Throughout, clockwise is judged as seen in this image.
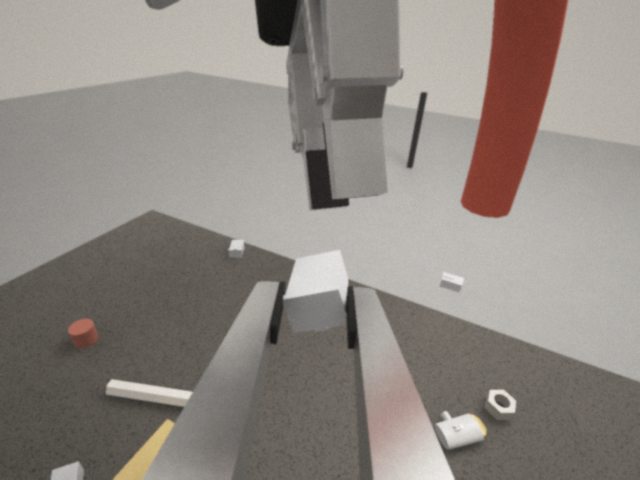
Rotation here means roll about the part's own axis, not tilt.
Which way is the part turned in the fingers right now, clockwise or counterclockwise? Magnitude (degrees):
counterclockwise, 19 degrees
